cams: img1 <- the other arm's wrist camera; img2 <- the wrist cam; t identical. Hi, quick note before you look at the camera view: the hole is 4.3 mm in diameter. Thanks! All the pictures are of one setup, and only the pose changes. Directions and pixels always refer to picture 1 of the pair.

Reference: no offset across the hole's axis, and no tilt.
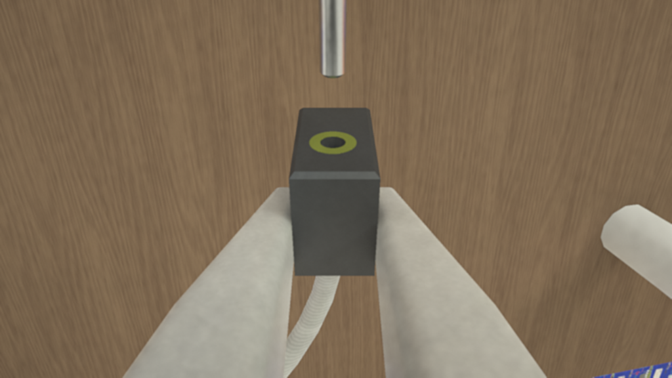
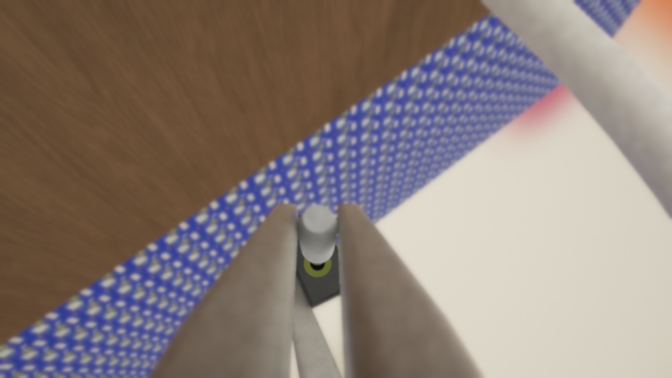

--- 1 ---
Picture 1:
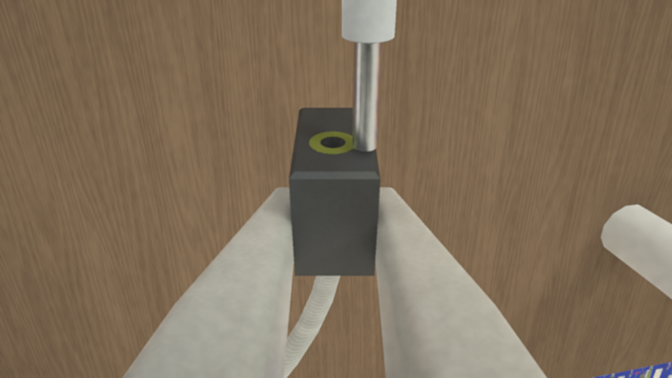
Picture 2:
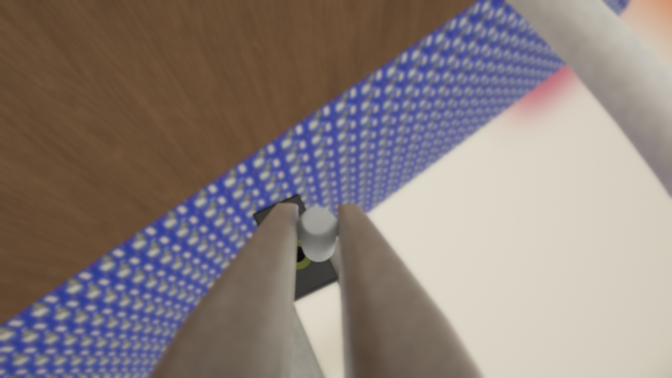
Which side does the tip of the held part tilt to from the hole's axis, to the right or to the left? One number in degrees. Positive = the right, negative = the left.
+0.4
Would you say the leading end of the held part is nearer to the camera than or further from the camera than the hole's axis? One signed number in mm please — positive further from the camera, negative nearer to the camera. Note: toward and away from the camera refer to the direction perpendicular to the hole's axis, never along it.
-2.4
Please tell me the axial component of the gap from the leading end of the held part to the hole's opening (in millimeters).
0.2

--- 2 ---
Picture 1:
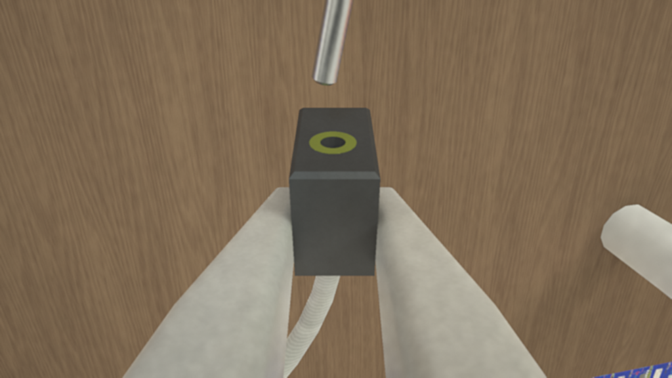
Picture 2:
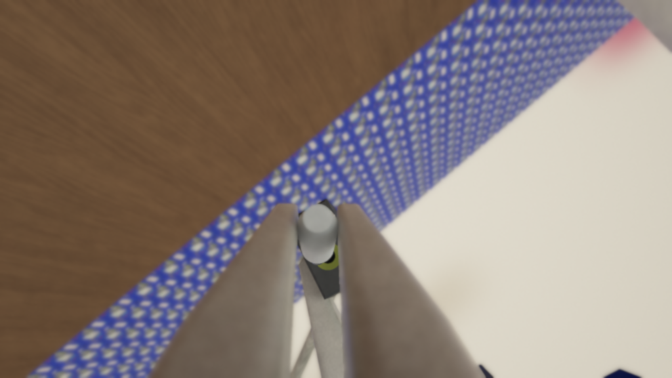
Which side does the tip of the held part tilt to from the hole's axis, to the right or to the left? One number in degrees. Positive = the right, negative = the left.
-11.2
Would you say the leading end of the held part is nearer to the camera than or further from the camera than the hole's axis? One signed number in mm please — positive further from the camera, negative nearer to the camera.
-0.2
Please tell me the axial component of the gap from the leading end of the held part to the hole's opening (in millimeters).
10.5

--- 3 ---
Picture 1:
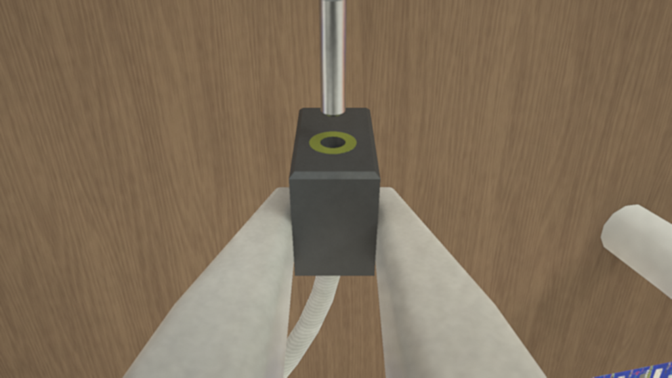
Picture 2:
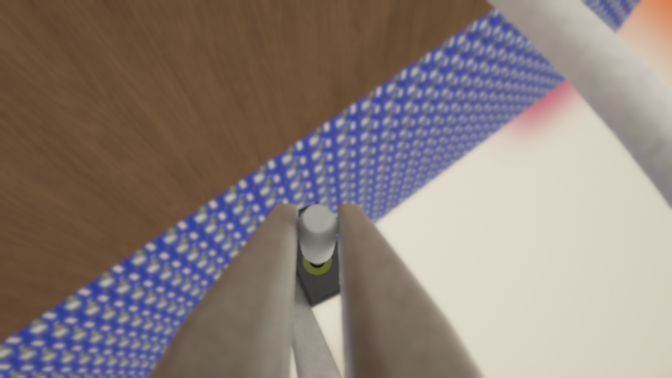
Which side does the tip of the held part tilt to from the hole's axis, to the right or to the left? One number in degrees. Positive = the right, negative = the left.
+0.1
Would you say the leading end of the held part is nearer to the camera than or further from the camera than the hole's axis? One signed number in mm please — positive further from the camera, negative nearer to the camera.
-0.1
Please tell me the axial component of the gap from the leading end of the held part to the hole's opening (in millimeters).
5.3

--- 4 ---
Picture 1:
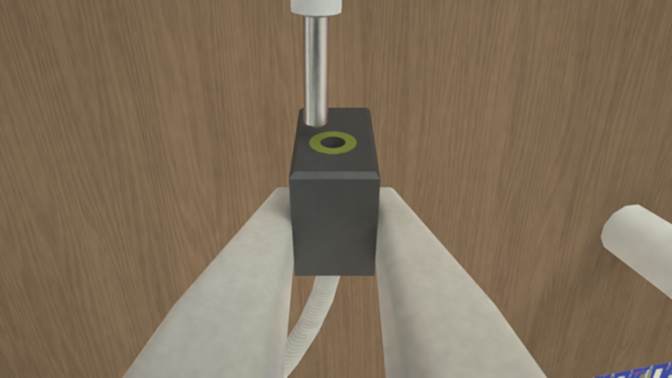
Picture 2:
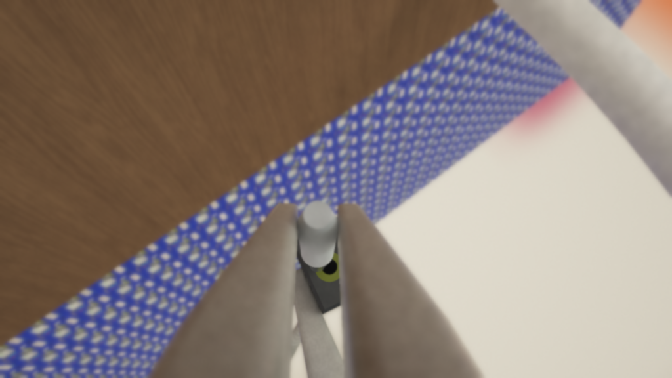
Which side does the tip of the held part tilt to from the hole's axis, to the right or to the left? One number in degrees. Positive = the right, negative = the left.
-1.4
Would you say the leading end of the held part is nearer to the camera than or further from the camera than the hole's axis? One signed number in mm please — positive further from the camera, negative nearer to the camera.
+1.6
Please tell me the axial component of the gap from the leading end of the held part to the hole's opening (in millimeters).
2.5
